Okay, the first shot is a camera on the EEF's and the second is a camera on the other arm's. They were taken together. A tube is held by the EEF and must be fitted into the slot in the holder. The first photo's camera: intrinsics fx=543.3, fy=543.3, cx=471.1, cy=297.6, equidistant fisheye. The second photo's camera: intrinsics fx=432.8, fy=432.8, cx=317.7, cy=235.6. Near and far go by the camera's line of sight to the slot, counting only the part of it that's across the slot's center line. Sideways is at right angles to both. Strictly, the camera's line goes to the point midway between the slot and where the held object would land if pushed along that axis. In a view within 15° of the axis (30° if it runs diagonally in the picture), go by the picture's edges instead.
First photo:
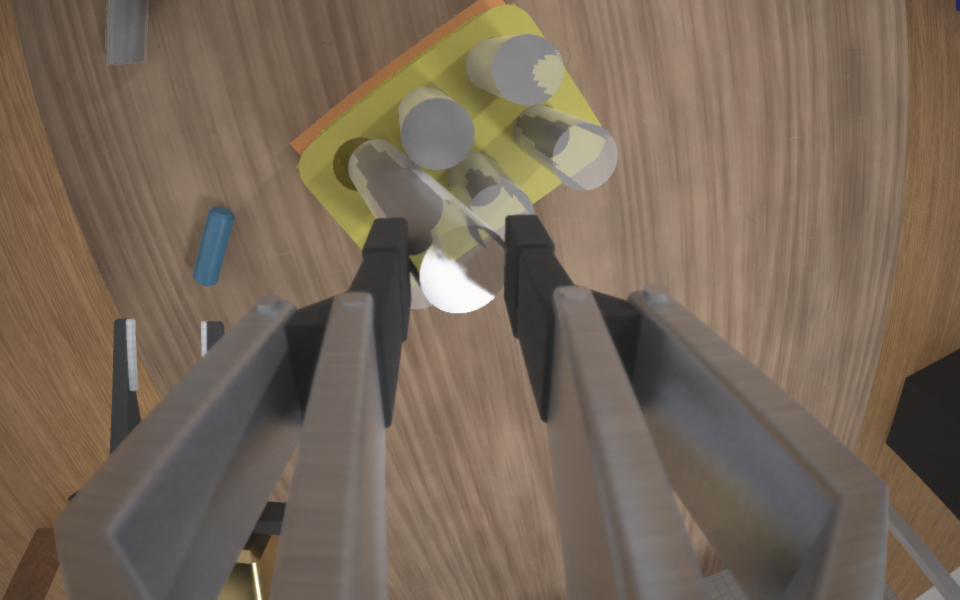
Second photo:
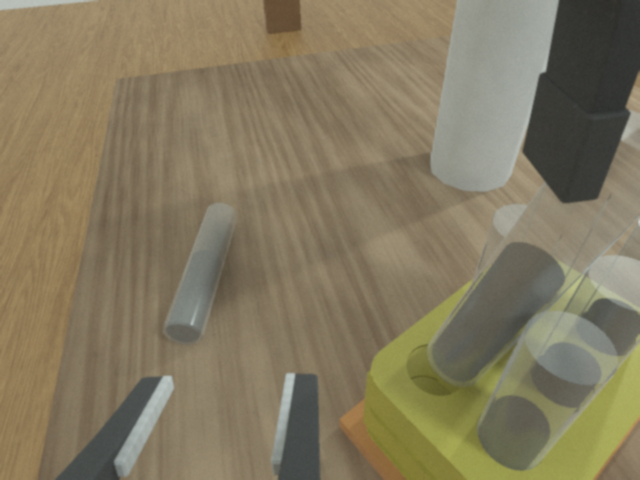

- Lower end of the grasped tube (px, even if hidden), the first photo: (375, 165)
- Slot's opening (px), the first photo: (360, 164)
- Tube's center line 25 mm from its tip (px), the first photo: (387, 180)
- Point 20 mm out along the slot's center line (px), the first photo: (357, 174)
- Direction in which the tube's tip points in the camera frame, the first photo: [-0.36, -0.45, 0.82]
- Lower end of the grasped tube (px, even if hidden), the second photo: (453, 360)
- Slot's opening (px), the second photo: (435, 368)
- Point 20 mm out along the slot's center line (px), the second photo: (443, 342)
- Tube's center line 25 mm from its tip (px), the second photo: (480, 328)
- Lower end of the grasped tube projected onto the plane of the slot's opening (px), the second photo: (451, 367)
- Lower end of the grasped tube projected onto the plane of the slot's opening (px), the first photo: (375, 163)
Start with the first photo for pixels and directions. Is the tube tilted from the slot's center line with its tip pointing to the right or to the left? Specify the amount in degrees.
12.9° left
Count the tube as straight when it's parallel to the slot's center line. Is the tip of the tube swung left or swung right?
It's swung left.
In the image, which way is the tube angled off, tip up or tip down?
Tip up
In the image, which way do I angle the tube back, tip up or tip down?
Tip down
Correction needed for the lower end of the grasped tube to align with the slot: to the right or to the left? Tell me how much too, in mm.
7.0 mm left
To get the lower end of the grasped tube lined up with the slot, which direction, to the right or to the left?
Left
